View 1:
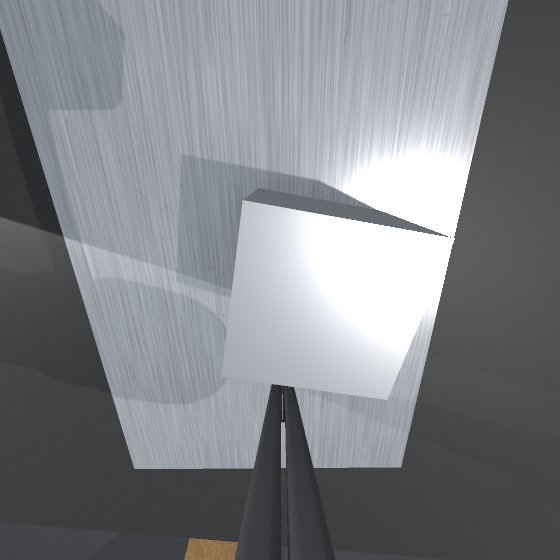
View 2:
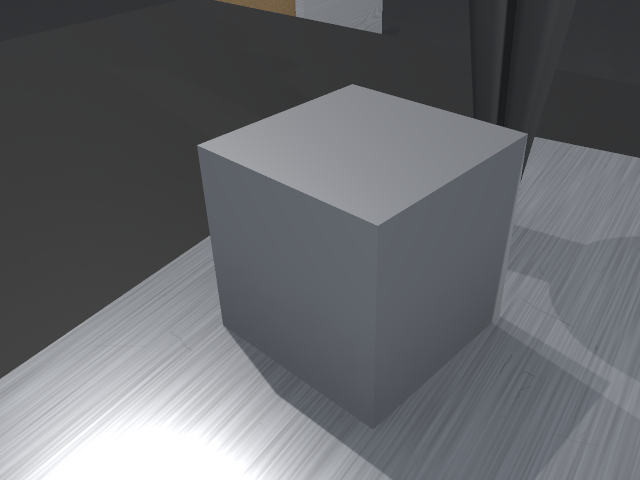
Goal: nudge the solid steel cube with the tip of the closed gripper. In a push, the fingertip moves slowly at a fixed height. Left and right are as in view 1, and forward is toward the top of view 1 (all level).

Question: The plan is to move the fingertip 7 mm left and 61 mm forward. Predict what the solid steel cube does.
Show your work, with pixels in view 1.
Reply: The push goes from (282, 384) to (270, 295).
In view 1, it goes mostly up.
The center of mass is at (314, 279). Projected to the push's height, it's at (309, 263).
The push's line passes left of the center of mass.
Pushing up, left of the center of mass, turns it clockwise.
Answer: It slides, and turns clockwise by about 15° (seen from above).

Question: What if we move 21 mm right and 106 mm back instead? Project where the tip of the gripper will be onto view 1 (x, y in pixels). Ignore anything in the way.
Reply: (309, 493)

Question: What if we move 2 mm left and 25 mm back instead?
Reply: (279, 414)
